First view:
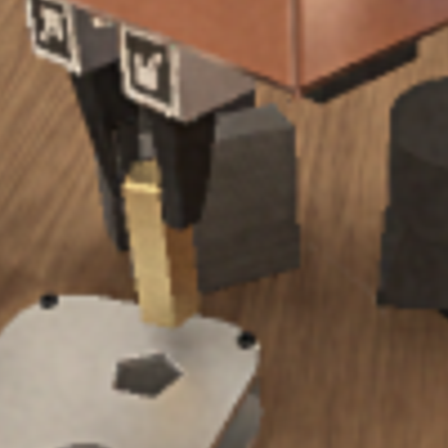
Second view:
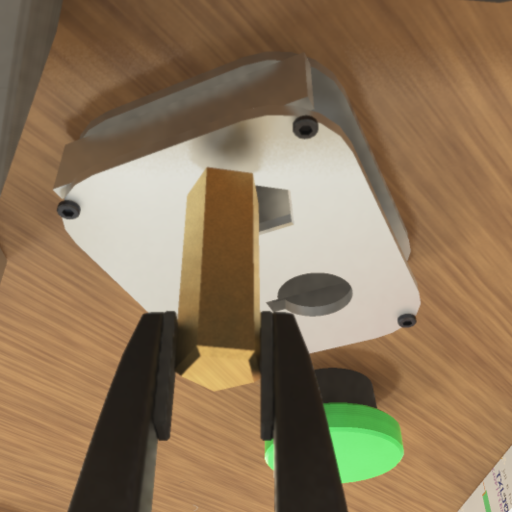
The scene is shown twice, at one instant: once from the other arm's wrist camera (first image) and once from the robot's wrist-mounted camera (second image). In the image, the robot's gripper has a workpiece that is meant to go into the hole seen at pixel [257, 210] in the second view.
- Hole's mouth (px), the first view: (146, 373)
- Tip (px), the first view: (169, 314)
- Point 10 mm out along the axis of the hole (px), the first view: (141, 337)
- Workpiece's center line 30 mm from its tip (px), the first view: (155, 201)
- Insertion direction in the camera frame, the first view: [0.01, 0.70, 0.72]
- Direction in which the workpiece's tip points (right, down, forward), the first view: [0.01, 0.69, 0.73]
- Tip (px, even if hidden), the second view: (225, 187)
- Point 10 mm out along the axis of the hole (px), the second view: (257, 249)
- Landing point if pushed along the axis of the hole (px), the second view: (226, 165)
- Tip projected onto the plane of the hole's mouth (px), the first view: (172, 335)

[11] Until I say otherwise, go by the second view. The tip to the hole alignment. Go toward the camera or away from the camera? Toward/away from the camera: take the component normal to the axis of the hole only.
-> Away

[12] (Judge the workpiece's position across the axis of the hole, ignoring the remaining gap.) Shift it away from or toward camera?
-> Away

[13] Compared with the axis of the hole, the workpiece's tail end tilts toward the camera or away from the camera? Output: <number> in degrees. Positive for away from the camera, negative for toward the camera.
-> +0.7

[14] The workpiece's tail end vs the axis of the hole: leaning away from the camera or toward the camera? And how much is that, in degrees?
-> Away, 0.7°
